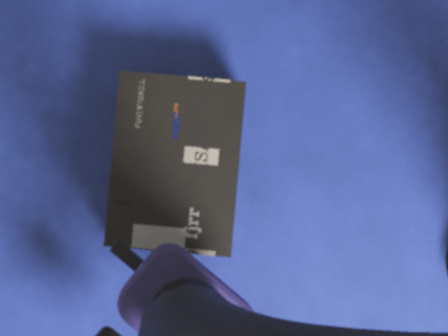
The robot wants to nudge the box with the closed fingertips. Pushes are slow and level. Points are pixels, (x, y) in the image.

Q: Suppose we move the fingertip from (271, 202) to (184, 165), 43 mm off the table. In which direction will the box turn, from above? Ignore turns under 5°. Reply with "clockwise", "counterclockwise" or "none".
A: none
